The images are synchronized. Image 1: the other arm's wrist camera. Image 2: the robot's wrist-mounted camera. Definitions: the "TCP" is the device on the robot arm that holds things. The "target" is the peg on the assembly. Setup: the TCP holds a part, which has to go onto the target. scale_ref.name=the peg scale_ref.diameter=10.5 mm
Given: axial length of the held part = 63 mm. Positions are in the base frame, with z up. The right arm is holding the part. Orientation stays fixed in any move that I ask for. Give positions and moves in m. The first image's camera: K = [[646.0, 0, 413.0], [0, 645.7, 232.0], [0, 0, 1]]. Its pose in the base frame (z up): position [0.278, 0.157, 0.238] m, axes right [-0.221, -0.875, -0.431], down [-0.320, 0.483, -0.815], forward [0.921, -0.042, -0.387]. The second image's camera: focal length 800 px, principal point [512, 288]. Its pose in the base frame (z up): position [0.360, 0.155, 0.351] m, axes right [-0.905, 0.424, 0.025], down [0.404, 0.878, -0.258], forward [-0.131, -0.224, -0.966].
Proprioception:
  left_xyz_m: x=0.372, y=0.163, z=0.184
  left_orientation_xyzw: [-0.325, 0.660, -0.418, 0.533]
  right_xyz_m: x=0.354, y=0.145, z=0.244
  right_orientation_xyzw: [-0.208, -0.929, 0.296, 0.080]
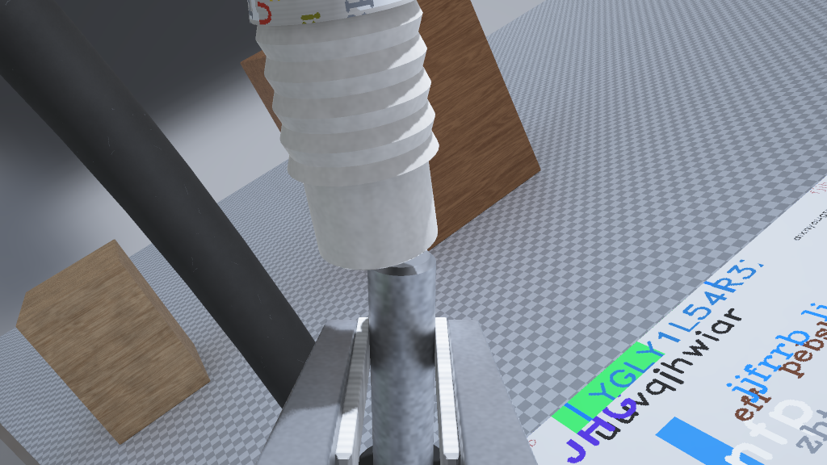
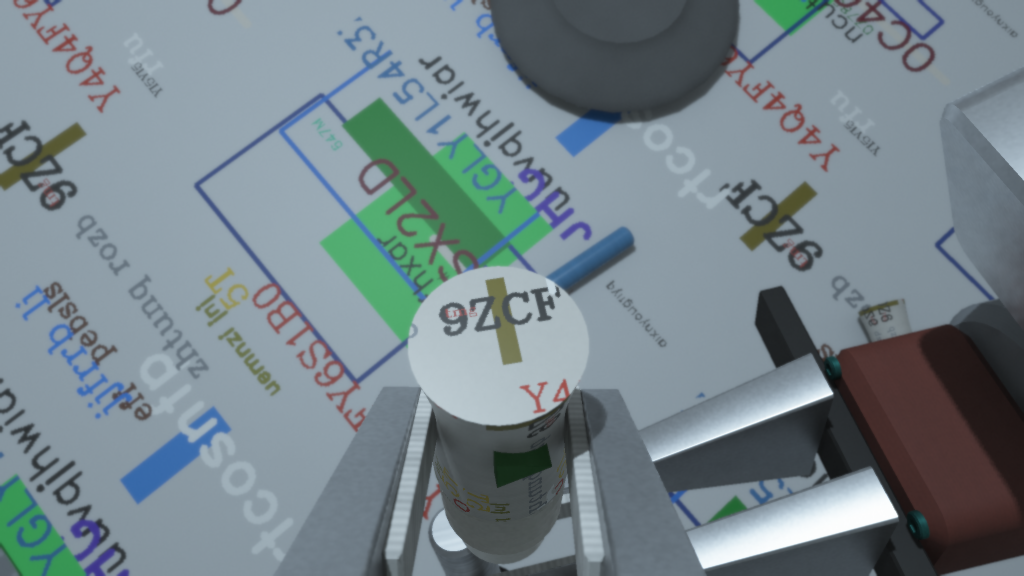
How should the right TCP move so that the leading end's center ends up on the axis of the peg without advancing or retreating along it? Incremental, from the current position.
x=0.008, y=-0.005, z=-0.002
